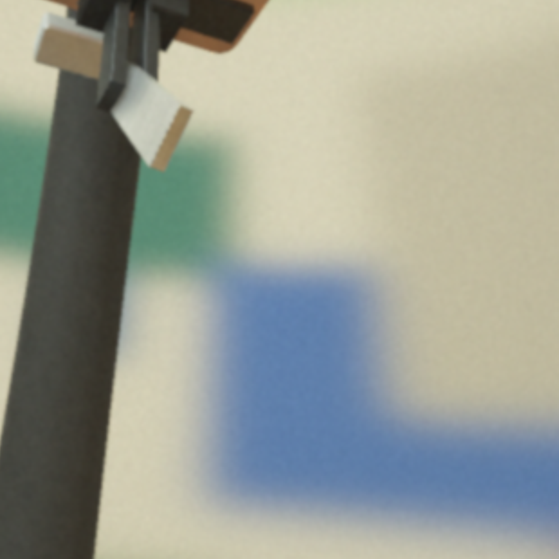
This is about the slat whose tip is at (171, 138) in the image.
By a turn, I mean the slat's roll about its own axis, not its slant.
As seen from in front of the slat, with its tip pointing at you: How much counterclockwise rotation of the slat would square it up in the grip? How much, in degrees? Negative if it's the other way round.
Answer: 8
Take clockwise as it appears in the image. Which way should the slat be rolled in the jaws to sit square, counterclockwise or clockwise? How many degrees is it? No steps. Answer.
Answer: 8° counterclockwise
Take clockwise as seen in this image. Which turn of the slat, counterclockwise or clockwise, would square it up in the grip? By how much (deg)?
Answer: 8° counterclockwise
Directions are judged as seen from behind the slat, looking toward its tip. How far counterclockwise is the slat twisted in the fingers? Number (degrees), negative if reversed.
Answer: 8
